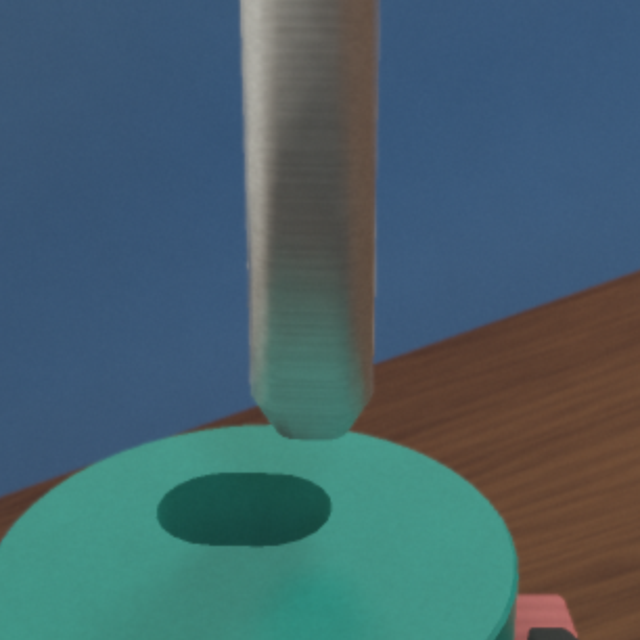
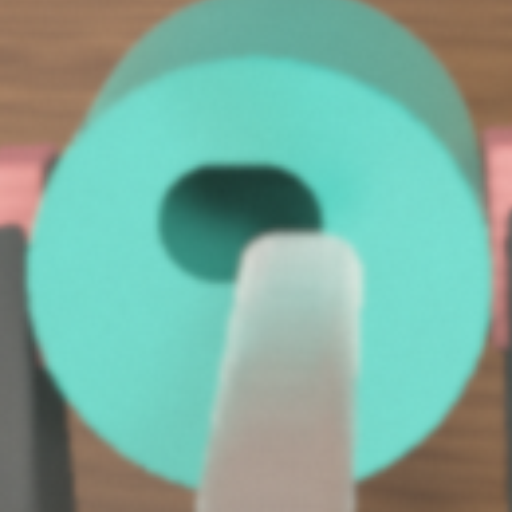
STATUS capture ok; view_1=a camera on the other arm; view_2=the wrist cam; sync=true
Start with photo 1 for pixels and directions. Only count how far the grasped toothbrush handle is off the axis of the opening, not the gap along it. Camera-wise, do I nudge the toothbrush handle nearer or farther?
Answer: farther
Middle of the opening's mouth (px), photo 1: (244, 507)
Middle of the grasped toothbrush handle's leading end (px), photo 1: (311, 428)
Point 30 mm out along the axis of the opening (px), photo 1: (232, 215)
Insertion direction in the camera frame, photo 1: [0.00, 0.94, 0.34]
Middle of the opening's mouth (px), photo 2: (240, 223)
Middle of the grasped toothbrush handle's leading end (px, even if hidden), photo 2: (302, 256)
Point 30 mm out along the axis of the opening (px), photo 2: (213, 329)
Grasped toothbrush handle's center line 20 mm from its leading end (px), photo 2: (293, 334)
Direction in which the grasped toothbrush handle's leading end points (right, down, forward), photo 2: [0.01, -0.25, 0.97]
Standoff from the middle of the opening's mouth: 9.0 mm
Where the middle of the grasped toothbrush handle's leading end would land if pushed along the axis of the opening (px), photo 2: (306, 227)
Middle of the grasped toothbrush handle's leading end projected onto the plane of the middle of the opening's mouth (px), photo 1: (313, 510)
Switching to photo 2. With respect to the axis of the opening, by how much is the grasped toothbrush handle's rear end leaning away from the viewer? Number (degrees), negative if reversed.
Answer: 1
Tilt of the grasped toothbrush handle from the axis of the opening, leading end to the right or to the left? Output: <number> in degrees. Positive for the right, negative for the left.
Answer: -1
